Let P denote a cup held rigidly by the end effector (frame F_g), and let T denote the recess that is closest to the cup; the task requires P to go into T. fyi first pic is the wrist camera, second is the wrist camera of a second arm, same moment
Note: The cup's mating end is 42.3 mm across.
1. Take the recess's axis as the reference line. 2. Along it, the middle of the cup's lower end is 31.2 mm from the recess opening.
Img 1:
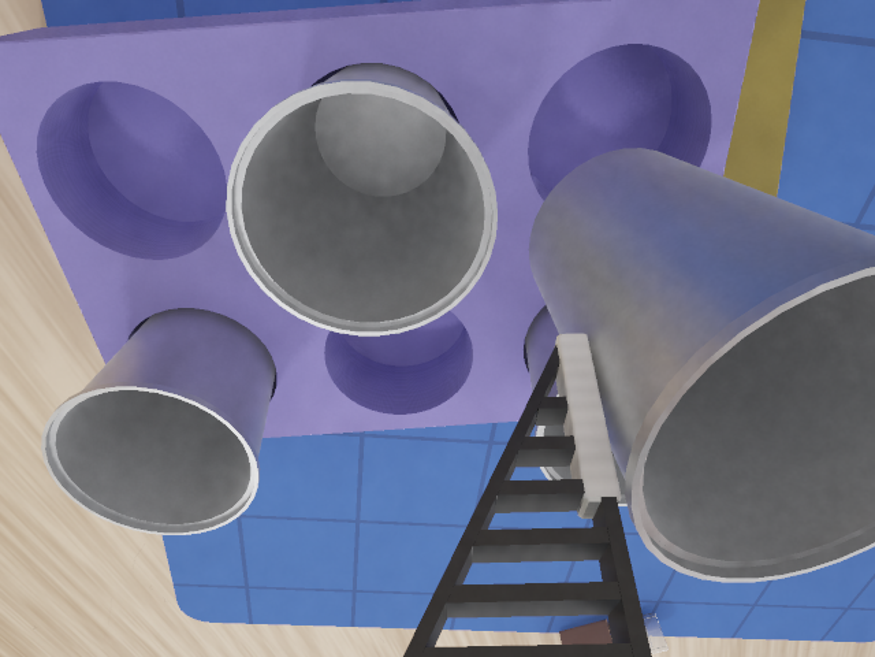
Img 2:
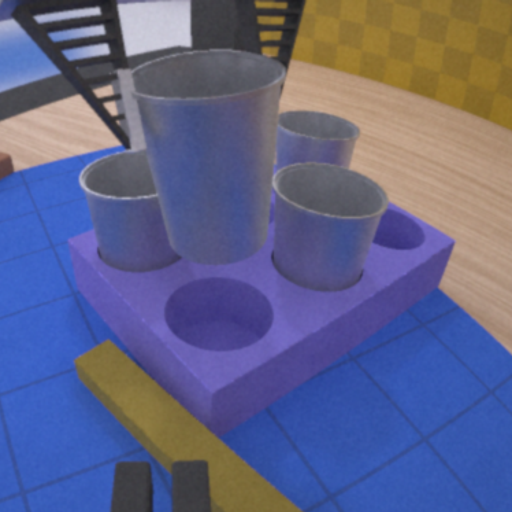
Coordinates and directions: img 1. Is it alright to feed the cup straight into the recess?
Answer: Not yet. Swing the cup's tail end 6.7° left, pivoting on its tip. Move the cup 7.6 mm right and 13.3 mm toward the top of the picture. Then push it straight in.
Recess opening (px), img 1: (618, 144)
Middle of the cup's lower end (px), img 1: (615, 238)
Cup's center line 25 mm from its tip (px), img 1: (666, 287)
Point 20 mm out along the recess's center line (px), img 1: (643, 167)
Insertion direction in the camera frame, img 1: [-0.03, -0.54, 0.84]
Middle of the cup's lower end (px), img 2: (217, 232)
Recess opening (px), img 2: (219, 311)
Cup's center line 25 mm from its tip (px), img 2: (214, 182)
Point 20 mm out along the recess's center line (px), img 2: (220, 275)
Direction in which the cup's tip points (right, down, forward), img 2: [0.11, 0.65, 0.75]
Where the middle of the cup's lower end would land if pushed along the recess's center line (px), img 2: (216, 289)
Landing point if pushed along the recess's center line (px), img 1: (584, 192)
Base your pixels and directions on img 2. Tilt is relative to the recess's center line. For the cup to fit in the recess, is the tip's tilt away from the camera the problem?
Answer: Yes
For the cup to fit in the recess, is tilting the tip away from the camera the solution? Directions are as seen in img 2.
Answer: No
